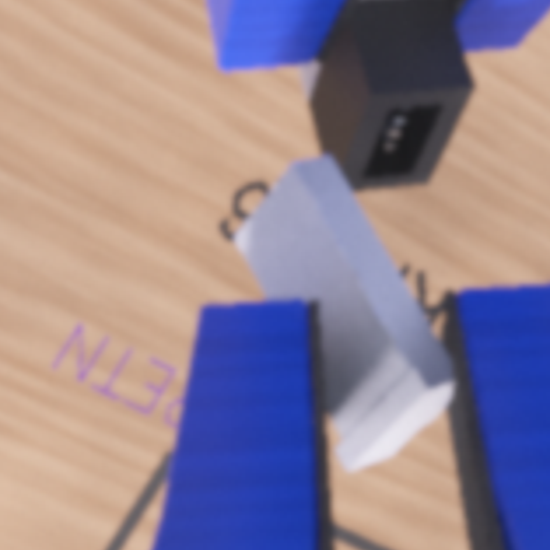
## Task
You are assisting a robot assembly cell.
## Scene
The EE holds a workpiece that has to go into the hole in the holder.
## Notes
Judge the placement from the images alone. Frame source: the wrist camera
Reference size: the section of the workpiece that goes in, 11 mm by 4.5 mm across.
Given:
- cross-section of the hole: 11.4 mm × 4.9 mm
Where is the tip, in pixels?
(280, 195)
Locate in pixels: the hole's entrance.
(401, 142)
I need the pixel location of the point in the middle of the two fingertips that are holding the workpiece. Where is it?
(383, 350)
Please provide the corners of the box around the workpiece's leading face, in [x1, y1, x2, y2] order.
[231, 153, 331, 236]
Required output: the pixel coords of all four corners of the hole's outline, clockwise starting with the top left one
(389, 108), (445, 103), (412, 174), (359, 180)
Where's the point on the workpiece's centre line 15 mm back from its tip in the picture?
(367, 349)
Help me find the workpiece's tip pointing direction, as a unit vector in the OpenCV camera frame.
[-0.48, -0.73, 0.48]
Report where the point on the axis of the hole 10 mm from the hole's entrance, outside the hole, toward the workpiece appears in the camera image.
(432, 248)
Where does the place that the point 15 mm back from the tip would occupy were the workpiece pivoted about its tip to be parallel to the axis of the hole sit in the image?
(320, 361)
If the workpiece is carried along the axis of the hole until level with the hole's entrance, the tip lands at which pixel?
(278, 184)
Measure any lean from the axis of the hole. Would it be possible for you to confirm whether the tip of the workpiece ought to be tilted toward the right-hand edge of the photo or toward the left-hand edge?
It ought to be tilted toward the right-hand edge.
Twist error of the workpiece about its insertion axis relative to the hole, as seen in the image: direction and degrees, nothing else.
clockwise 19°
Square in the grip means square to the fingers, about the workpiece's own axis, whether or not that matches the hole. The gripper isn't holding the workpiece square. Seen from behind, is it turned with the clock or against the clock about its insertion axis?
It's turned with the clock.
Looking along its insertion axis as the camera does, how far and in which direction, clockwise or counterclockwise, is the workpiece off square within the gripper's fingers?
It's 33° clockwise off square in the fingers.
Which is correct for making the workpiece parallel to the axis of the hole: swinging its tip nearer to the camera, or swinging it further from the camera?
Further
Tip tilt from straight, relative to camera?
6° toward the camera.
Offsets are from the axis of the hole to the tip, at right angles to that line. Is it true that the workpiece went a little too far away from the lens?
Yes
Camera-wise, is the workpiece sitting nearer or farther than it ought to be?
farther
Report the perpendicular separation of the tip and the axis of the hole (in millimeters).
11
